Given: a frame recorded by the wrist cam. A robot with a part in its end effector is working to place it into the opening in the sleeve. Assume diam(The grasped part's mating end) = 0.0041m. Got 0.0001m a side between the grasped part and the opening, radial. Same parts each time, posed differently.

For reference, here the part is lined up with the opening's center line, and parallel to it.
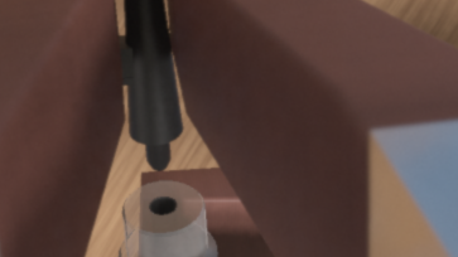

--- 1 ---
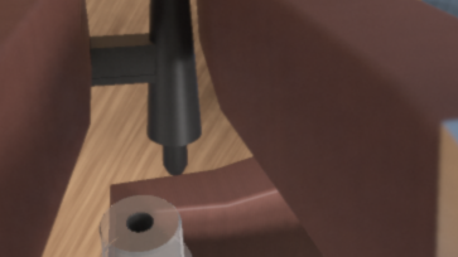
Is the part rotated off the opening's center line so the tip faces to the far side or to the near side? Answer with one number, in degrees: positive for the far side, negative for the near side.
-7
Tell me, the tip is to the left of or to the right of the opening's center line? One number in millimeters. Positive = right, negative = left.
+6
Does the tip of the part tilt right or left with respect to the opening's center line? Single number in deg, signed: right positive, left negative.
-2
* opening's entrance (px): (140, 222)

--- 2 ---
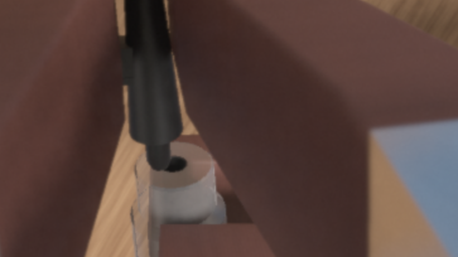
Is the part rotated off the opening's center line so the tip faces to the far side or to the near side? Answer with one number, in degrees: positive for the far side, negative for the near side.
0
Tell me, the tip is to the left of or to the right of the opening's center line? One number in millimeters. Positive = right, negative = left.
-2
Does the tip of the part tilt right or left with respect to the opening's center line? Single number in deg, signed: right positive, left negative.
0
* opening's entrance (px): (173, 164)

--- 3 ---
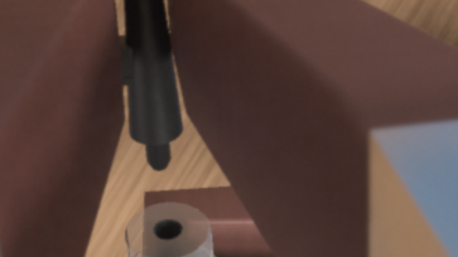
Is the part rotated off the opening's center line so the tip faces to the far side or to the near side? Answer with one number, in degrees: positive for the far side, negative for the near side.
0
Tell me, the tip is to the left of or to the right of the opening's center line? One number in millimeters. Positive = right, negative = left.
0
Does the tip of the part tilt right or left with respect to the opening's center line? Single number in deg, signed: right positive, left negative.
0
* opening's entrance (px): (167, 229)

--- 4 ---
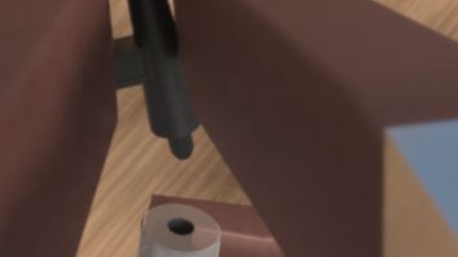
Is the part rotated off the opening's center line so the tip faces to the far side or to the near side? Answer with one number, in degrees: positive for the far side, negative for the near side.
+11
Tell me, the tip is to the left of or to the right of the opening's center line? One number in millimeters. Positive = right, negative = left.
-1
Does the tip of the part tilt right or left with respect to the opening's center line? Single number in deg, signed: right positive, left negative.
+17
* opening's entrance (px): (180, 226)

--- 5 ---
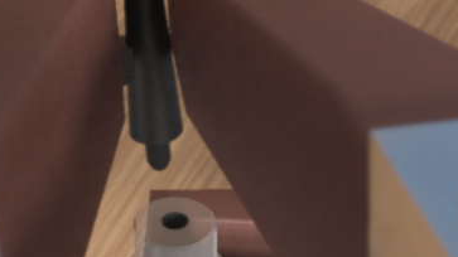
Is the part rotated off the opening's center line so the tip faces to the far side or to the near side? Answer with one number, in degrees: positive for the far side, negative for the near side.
+3
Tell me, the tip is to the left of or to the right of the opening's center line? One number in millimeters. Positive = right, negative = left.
-2
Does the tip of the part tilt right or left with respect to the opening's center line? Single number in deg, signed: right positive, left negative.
+3
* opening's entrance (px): (174, 220)

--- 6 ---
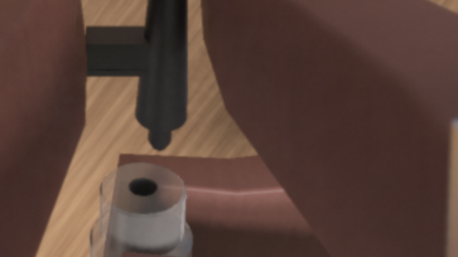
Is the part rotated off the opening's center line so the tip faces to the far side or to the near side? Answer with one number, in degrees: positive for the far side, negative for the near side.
+10
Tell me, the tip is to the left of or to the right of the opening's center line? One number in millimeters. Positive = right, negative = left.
+2
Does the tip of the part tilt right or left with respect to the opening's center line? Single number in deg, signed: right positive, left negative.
-1
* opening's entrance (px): (143, 187)

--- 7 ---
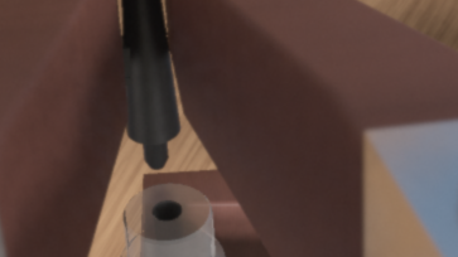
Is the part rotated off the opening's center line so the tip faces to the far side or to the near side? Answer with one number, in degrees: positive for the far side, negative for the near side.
+1
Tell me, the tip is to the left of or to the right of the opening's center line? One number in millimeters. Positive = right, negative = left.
-1
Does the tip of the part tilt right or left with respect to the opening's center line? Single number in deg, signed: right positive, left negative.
0
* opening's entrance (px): (167, 210)
